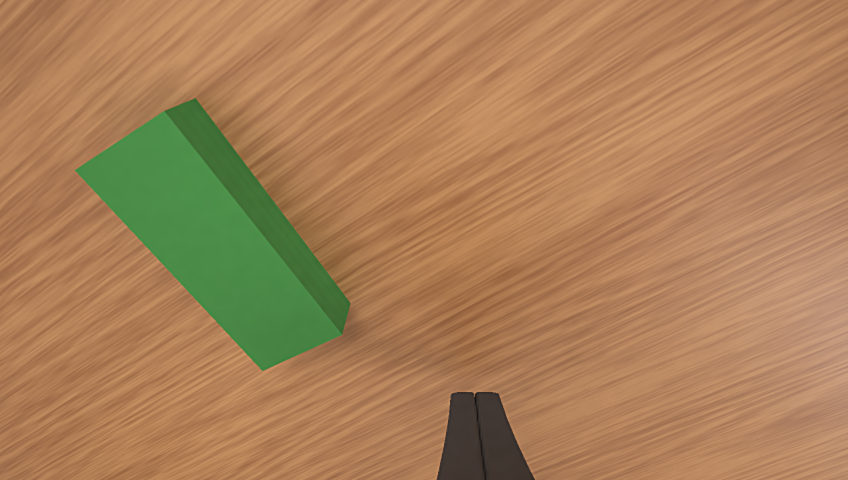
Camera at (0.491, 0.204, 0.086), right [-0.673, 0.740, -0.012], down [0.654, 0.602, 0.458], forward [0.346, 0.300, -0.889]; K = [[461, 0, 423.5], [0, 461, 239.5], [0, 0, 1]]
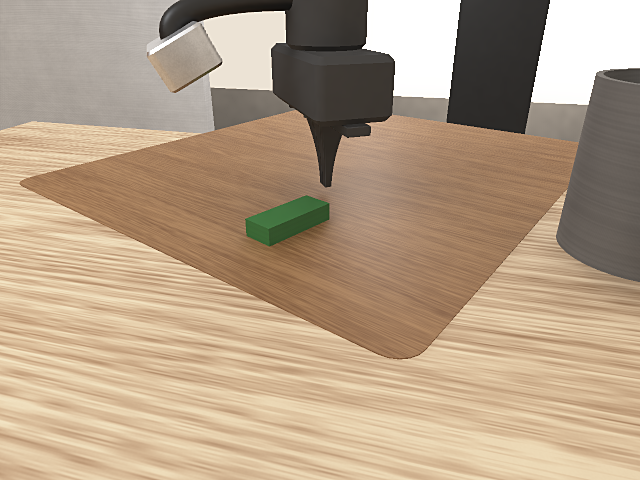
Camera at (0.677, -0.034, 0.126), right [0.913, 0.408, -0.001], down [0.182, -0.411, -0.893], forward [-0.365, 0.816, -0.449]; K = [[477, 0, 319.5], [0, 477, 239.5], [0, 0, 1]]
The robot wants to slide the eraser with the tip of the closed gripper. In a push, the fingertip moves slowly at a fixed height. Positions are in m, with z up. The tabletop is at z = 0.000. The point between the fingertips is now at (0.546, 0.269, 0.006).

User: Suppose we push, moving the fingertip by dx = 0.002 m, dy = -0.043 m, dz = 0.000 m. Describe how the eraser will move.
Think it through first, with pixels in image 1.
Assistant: The push goes from (474, 398) to (323, 304).
In image 1, it goes mostly left.
The center of mass is at (231, 245).
The push's line passes through the center of mass.
Pushing left, through the center of mass, slides it with almost no turn.
Answer: It slides along with almost no turn.
